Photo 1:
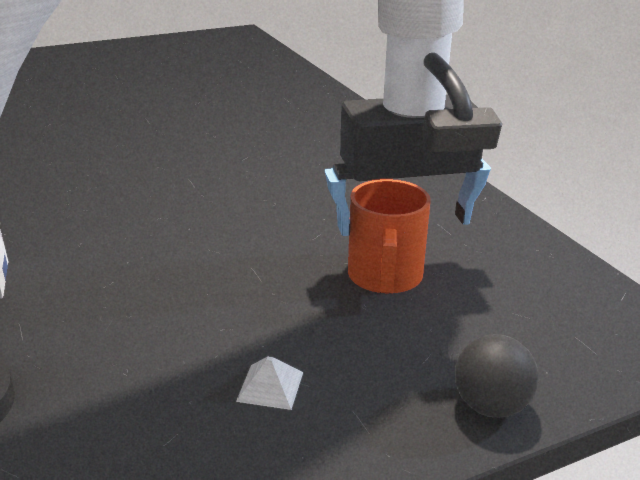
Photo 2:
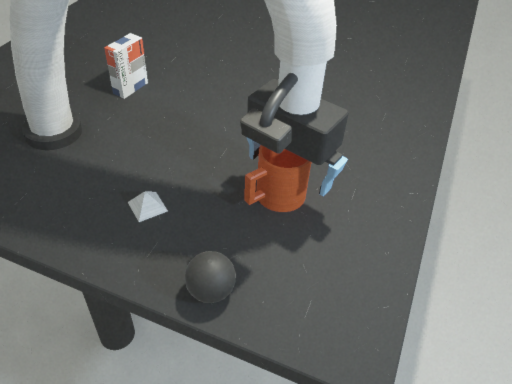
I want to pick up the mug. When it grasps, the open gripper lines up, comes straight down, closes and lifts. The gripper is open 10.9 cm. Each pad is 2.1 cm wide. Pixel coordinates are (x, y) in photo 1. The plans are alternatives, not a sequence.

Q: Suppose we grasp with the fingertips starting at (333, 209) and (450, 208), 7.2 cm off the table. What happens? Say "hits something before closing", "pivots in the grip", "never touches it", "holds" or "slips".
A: holds

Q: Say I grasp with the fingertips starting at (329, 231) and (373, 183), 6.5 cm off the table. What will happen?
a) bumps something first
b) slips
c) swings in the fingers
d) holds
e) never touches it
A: b

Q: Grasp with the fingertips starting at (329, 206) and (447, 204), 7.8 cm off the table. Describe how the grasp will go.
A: It's held firmly, and lifts cleanly.

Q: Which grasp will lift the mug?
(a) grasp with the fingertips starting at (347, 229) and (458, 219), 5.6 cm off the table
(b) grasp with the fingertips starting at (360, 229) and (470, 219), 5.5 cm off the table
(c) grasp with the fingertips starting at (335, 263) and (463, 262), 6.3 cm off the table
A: (a)

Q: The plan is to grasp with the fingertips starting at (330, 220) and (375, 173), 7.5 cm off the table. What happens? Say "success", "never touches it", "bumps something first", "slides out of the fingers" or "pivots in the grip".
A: slides out of the fingers

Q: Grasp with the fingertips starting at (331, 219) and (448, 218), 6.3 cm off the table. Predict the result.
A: It's held firmly, and lifts cleanly.
